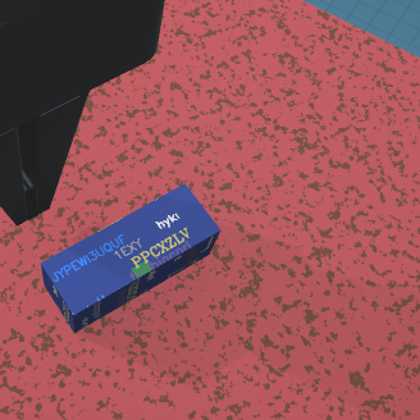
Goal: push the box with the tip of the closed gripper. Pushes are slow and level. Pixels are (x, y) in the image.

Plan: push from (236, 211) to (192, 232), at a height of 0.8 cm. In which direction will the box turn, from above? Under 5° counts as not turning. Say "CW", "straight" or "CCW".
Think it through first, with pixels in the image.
In the image, it goes mostly left.
The center of mass is at (129, 258). Projected to the push's height, it's at (128, 262).
The push's line passes through the center of mass.
Pushing left, through the center of mass, slides it with almost no turn.
Answer: straight
